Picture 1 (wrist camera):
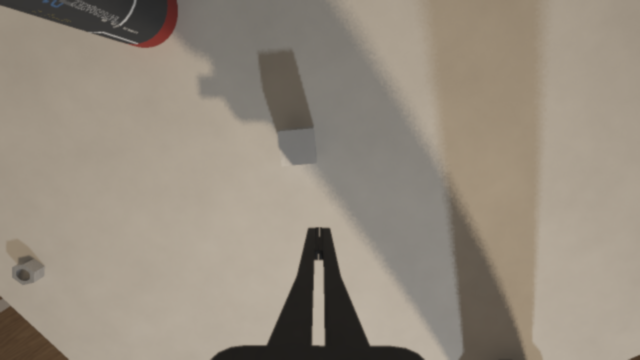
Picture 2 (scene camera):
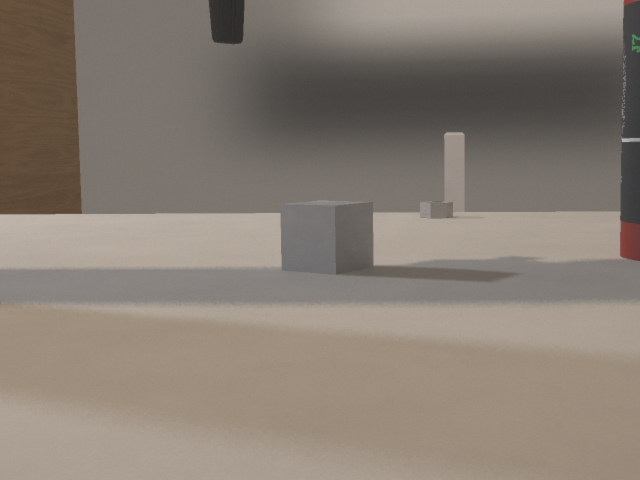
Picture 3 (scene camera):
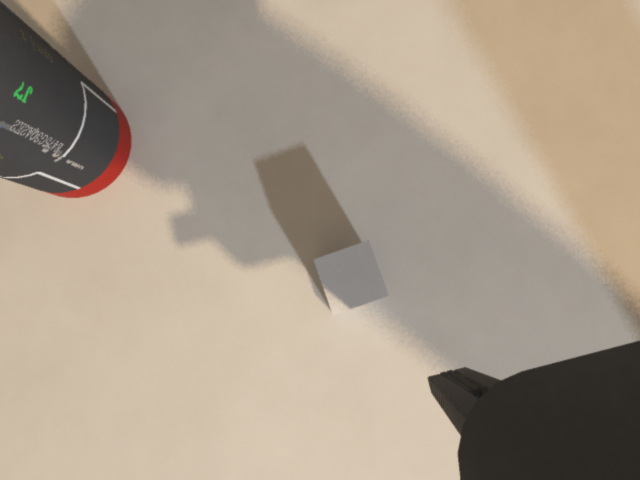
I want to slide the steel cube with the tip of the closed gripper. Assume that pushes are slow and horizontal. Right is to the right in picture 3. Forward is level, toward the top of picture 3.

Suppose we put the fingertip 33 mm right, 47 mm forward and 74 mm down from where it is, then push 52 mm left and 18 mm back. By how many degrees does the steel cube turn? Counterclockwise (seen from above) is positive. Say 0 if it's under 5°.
-17

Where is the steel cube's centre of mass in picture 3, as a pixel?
[349, 277]
